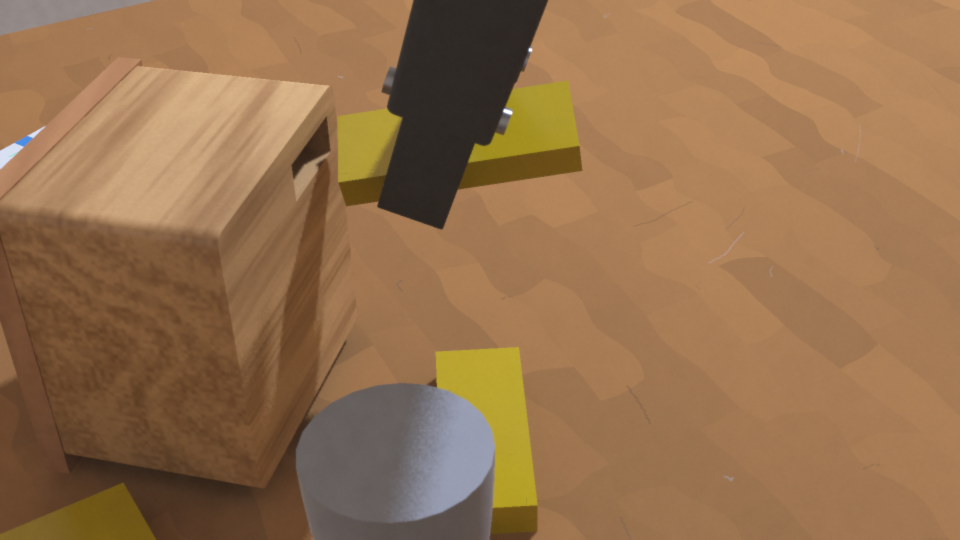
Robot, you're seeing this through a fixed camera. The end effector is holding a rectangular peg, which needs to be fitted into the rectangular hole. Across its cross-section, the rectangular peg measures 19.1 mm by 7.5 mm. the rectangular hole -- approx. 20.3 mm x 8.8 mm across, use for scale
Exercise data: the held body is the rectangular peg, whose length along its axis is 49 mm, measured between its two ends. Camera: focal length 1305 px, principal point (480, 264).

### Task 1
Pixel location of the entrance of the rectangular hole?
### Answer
(311, 158)

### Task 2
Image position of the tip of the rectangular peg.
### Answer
(341, 160)

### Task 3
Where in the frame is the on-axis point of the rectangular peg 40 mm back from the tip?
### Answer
(530, 131)

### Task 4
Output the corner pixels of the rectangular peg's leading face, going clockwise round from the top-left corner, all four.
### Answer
(337, 116), (345, 140), (346, 206), (338, 182)

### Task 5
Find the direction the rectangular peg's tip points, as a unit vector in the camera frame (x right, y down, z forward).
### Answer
[-0.99, 0.15, 0.06]

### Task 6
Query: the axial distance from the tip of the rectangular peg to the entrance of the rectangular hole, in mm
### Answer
5.3 mm

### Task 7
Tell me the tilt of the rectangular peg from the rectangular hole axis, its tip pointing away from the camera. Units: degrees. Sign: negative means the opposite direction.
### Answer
-10

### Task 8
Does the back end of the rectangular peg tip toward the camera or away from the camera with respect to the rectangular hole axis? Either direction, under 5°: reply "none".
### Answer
Away

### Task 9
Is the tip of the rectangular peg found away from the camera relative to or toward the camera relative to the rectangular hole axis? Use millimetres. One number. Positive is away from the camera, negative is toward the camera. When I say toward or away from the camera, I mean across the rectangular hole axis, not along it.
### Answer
3.7

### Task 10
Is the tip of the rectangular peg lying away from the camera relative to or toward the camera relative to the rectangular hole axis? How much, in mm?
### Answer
Away, 3.7 mm

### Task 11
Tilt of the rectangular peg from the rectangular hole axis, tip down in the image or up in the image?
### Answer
Down

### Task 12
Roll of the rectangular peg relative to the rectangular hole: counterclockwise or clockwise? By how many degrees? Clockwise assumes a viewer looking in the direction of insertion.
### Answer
Counterclockwise, 16°
